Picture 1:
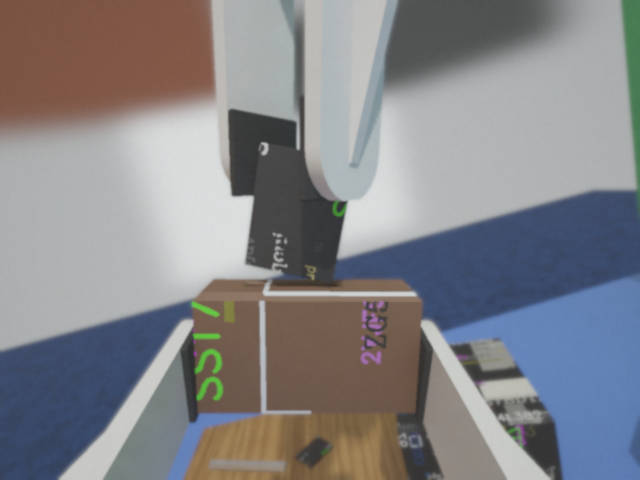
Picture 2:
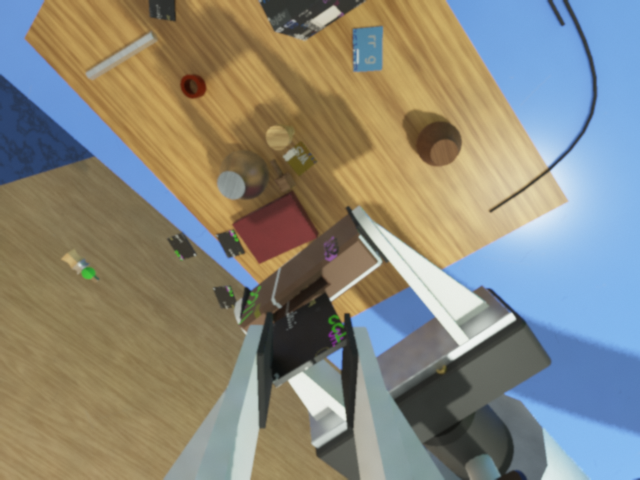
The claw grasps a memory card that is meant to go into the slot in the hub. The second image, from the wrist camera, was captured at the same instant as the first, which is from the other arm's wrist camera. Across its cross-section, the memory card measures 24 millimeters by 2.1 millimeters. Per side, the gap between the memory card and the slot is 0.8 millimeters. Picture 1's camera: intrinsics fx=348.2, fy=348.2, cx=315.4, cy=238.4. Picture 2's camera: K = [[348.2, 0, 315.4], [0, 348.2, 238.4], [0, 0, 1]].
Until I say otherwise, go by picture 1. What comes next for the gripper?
Swing the memory card's tail end 8.9 degrees to the left and 3.6 degrees away from the viewer, pivoting on its leading end. Turn it 10.5 degrees anticlockwise, as seen from its tail end. Shift the memory card 1.4 mm to the right and 1.8 mm away from the viewer. Then slide it straight in.
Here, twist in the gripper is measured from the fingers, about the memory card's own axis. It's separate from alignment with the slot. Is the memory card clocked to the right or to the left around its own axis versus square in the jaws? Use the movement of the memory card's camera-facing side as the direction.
right
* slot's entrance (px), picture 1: [293, 283]
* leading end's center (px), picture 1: [288, 273]
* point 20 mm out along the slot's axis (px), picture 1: [293, 210]
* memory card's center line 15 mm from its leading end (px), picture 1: [297, 218]
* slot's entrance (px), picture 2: [298, 301]
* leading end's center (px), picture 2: [298, 311]
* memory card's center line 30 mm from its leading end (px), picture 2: [311, 358]
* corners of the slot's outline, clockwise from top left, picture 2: [268, 317], [322, 276], [328, 284], [275, 324]
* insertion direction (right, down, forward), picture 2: [-0.01, -0.30, 0.95]
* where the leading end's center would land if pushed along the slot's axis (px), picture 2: [298, 306]
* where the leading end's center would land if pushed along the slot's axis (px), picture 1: [288, 285]
